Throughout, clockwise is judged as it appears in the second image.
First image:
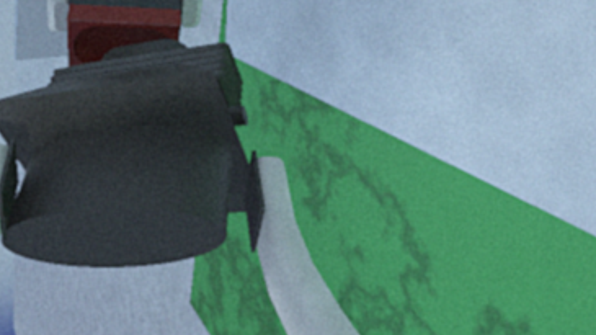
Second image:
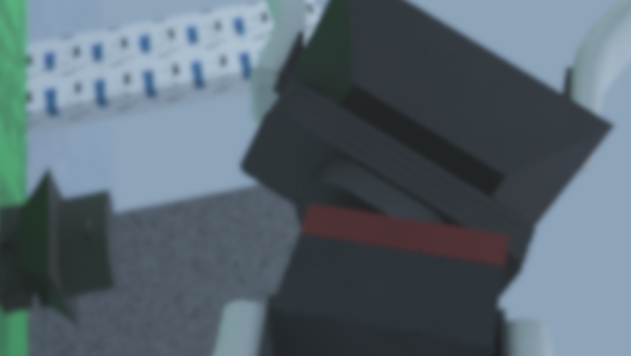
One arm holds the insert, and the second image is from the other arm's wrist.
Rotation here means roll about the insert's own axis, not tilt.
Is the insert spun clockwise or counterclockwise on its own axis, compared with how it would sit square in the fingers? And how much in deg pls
23 degrees clockwise

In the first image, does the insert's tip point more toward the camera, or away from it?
away

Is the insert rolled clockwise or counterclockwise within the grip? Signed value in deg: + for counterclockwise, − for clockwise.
-23
